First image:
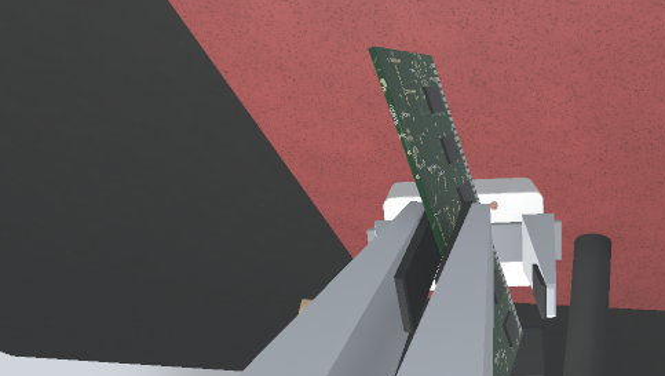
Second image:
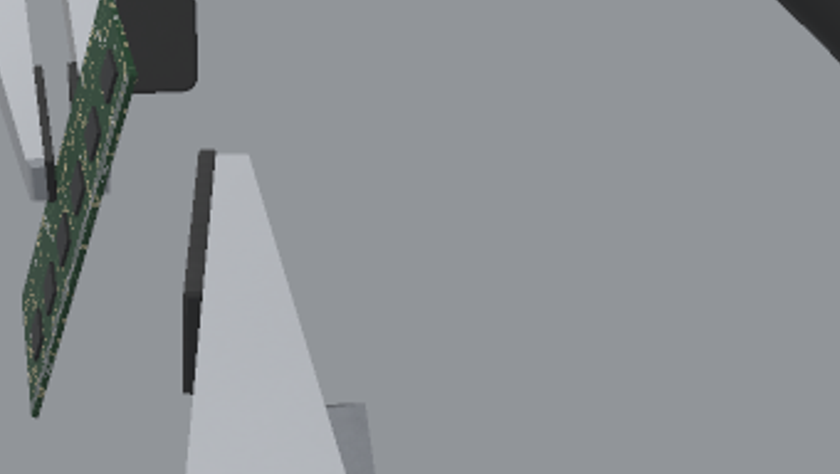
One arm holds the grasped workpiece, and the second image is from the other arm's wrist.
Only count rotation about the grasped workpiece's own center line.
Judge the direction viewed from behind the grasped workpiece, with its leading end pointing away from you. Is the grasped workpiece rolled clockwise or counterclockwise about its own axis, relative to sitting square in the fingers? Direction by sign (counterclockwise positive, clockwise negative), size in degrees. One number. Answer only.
18.1

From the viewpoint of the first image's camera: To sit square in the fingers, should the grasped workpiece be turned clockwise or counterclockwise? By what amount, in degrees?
Clockwise, 18.1°
